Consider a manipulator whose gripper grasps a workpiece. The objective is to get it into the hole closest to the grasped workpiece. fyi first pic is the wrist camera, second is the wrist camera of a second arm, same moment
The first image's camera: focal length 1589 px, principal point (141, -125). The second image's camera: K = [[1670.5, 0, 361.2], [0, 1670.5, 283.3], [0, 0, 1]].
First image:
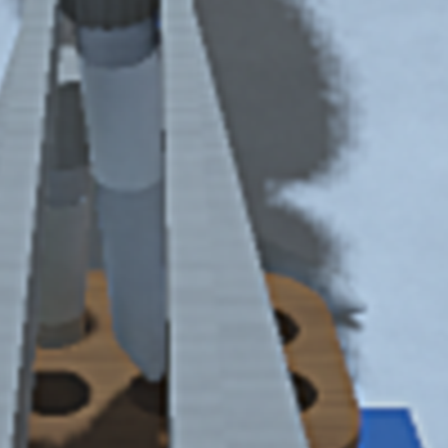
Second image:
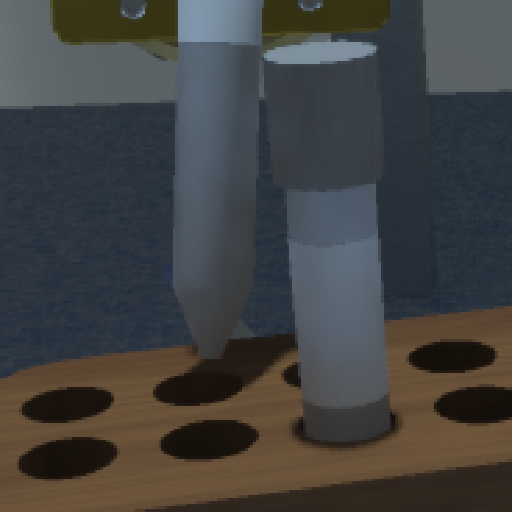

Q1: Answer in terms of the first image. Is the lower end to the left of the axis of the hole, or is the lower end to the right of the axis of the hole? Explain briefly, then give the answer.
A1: Lower end at (154, 374), hole at (166, 391)
Gap along the axis ≈ 3.4 mm
Pushed straight in, it lands at (153, 395)
Its miss has a component of 12.7 px to the left
Scale that way ≈ 7.2 px/mm
Offset = 12.7 / 7.2 = 1.8 mm
=> left
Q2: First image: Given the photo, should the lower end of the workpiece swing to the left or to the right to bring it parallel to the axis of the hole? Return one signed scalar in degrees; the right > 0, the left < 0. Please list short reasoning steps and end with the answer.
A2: Lower end at (154, 374)
50 mm back along its center line: (122, 86)
If it were straight, that would be at (171, 40)
The difference has a component of 45.2 px to the left
At about 7.97 px/mm, that's 45.2 / 7.97 = 5.7 mm
Its top leans asin(5.7 / 50) = 7° that way, so its lower end points to the right
=> -7
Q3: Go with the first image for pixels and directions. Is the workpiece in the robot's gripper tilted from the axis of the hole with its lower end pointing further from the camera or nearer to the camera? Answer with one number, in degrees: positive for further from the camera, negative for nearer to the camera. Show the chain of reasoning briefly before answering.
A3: If it were straight, the workpiece would be seen about 55° from end-on
It's seen about 42° from end-on
Its top leans 55 - 42 = 13° nearer to the camera, so its lower end points further from the camera
=> 13
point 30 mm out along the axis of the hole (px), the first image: (176, 199)
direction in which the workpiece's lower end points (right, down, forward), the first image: [0.08, 0.86, 0.50]
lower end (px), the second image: (210, 357)
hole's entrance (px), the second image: (198, 388)
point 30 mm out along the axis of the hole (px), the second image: (173, 147)
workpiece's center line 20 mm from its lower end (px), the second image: (215, 192)
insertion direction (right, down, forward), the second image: [0.07, 0.94, 0.32]
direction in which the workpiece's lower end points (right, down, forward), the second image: [-0.04, 0.99, 0.10]
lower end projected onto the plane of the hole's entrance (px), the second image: (213, 383)
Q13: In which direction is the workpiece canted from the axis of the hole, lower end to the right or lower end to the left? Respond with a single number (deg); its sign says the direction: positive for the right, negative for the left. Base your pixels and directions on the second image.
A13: -7
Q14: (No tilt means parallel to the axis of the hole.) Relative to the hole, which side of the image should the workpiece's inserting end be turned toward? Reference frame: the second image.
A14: Right
